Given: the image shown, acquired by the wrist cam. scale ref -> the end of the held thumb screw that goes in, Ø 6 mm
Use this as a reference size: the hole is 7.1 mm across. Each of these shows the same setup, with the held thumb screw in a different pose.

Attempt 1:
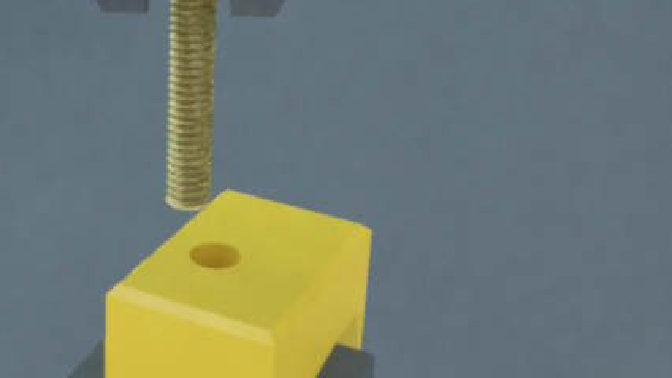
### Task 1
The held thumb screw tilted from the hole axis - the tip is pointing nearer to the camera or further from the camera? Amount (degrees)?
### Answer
nearer, 2°
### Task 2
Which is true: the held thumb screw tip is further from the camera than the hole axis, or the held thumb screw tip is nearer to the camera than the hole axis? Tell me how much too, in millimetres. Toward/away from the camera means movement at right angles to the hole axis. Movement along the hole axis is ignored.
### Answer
nearer, 0.2 mm
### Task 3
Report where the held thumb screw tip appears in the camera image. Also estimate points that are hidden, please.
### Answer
(188, 201)
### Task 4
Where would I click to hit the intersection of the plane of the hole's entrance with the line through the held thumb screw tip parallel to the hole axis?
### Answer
(186, 255)
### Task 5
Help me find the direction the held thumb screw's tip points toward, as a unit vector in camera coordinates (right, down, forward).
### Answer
[-0.03, 0.94, 0.34]
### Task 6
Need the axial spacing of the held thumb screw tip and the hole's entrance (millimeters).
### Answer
7.9 mm

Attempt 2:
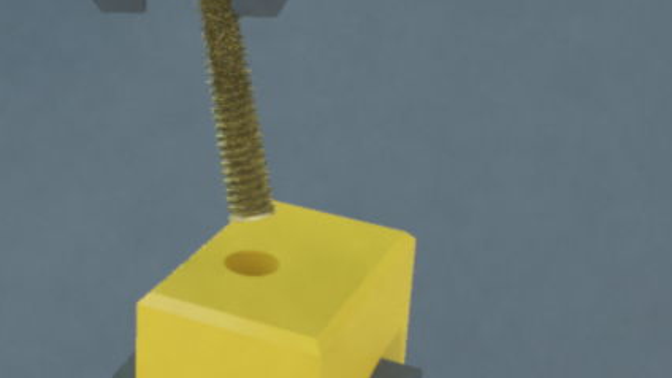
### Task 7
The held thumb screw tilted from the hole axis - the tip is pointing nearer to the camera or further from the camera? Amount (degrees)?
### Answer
nearer, 16°
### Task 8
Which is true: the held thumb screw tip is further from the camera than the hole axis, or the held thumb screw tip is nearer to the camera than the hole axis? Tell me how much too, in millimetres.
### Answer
nearer, 1.4 mm
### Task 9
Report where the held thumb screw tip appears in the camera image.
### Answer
(252, 217)
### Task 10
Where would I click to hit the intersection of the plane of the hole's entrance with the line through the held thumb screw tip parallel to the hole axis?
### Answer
(250, 268)
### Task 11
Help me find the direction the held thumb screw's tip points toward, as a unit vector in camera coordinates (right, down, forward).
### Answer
[0.16, 0.99, 0.05]
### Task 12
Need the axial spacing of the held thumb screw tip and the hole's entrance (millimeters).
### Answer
6.9 mm

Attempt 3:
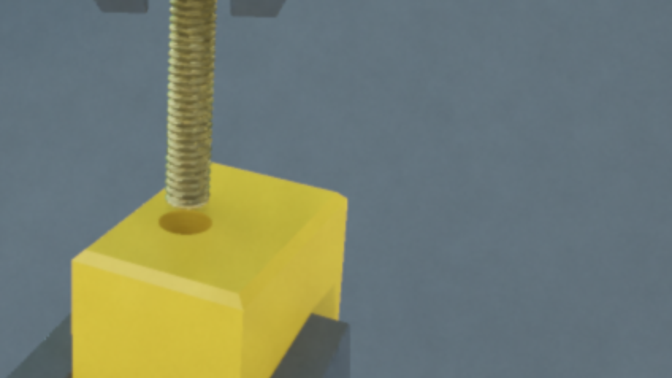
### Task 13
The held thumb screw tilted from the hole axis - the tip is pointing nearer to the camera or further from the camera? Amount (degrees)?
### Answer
0°
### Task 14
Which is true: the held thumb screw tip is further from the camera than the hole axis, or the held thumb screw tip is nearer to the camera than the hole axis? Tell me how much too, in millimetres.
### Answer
further, 2.5 mm
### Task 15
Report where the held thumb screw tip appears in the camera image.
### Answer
(187, 199)
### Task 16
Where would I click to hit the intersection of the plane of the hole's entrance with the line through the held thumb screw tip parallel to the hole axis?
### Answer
(187, 213)
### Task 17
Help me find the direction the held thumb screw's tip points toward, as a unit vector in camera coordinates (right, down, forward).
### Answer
[-0.03, 0.93, 0.35]
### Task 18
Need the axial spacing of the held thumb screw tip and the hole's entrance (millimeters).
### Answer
2.0 mm

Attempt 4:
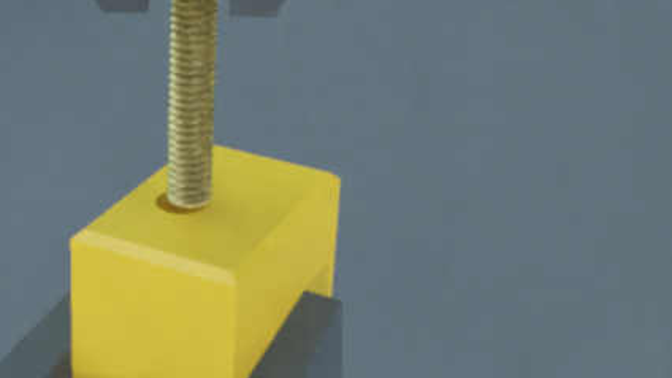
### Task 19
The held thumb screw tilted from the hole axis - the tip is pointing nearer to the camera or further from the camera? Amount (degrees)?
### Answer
0°
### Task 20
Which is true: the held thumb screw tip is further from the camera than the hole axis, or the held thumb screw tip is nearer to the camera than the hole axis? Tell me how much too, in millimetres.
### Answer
nearer, 1.4 mm
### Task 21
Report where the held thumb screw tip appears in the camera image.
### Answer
(189, 198)
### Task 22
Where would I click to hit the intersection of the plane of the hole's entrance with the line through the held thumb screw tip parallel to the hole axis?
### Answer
(188, 206)
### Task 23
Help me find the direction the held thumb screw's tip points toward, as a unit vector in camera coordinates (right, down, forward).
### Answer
[-0.03, 0.93, 0.37]
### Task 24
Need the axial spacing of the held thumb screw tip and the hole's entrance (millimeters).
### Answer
1.3 mm

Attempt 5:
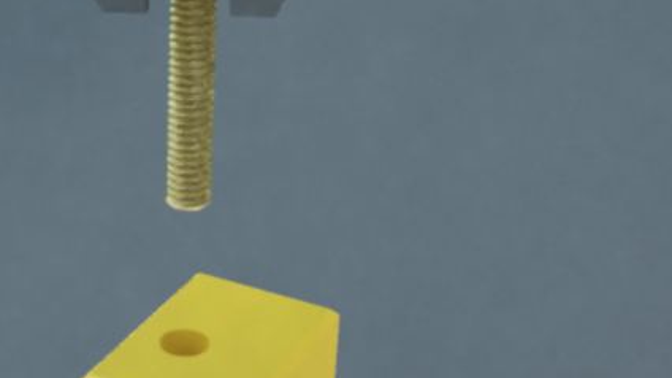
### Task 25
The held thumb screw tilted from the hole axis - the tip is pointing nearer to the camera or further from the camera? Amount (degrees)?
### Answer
0°
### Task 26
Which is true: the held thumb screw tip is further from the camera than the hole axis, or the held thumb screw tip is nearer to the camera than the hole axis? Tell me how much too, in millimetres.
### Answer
0.0 mm
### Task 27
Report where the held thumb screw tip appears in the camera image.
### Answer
(188, 201)
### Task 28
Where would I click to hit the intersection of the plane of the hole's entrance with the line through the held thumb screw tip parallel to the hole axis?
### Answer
(184, 342)
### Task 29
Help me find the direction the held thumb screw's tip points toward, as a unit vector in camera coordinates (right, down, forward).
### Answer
[-0.03, 0.94, 0.34]
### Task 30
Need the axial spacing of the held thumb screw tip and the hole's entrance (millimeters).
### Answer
21.1 mm

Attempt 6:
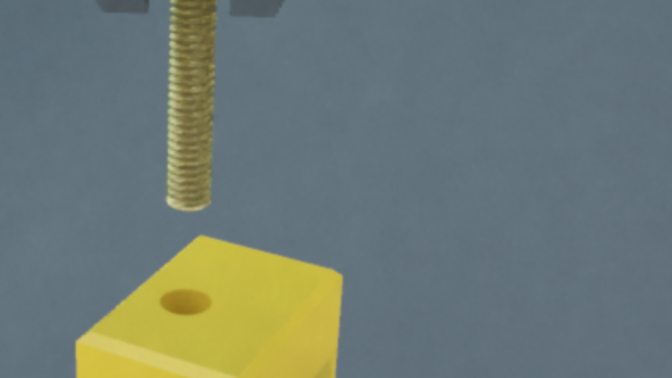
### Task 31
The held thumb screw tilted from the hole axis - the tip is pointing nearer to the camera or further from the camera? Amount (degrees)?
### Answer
0°
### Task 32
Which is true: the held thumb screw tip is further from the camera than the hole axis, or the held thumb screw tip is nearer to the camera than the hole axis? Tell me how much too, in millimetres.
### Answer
further, 0.3 mm
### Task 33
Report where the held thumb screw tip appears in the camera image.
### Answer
(188, 201)
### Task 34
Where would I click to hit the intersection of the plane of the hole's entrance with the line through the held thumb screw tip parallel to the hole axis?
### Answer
(185, 300)
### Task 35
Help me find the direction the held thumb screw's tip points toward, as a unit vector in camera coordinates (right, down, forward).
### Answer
[-0.03, 0.94, 0.34]
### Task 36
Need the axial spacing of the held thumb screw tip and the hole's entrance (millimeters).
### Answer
14.6 mm

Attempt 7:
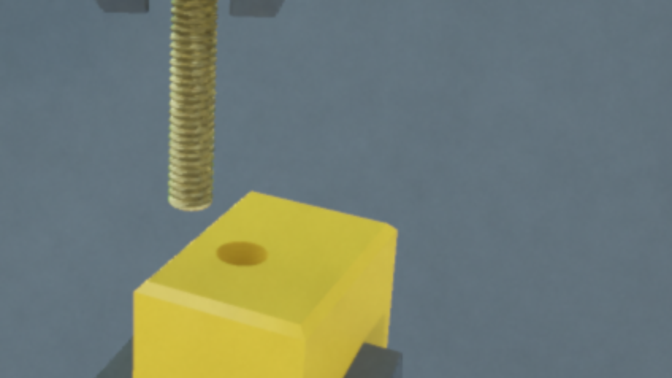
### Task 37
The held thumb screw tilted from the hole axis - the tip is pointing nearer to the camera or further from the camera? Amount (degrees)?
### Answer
0°
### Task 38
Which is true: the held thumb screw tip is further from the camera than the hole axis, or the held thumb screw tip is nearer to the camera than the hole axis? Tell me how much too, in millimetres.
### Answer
nearer, 0.4 mm
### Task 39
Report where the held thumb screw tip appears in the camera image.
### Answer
(190, 201)
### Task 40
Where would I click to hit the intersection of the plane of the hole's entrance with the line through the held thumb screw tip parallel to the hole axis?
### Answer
(189, 253)
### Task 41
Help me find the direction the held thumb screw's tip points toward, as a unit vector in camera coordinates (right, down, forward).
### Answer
[-0.02, 0.94, 0.34]
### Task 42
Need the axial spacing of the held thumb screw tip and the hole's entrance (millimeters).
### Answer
7.5 mm

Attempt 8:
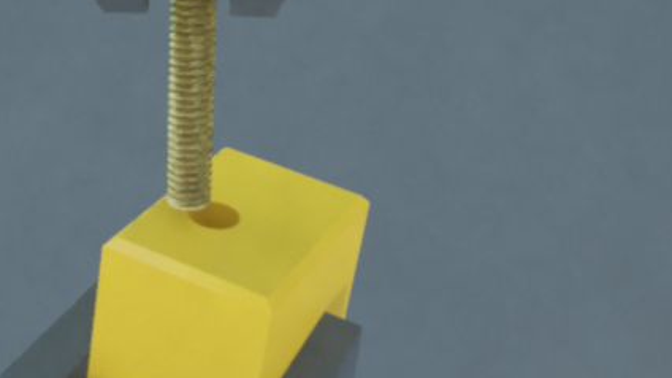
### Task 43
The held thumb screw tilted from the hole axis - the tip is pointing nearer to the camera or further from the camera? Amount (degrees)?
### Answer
nearer, 4°
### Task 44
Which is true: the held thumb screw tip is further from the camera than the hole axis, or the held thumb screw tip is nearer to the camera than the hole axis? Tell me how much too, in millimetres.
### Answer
nearer, 0.7 mm
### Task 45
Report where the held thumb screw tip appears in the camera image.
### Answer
(188, 201)
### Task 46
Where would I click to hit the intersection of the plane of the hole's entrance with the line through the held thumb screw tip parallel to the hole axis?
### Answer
(186, 213)
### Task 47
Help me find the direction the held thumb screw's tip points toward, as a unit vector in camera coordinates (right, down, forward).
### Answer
[-0.03, 0.94, 0.34]
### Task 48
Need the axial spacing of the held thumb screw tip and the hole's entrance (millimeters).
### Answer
1.8 mm
